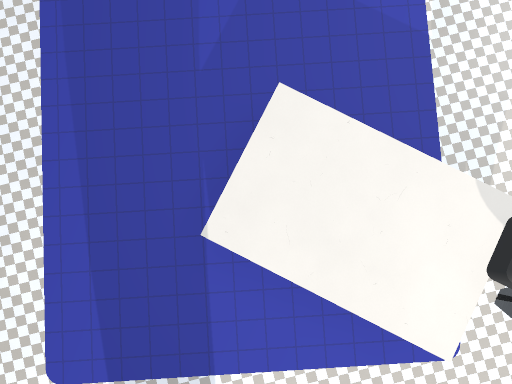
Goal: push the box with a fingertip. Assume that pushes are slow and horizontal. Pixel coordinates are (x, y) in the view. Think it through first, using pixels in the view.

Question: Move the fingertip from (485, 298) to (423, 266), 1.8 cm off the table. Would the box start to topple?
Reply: Center of mass: (348, 221)
The push is 1.8 cm up, and the edge of the base is 8.6 cm past the center of mass.
Tipping takes table friction over about 4.8, and most tables have less.
Answer: No
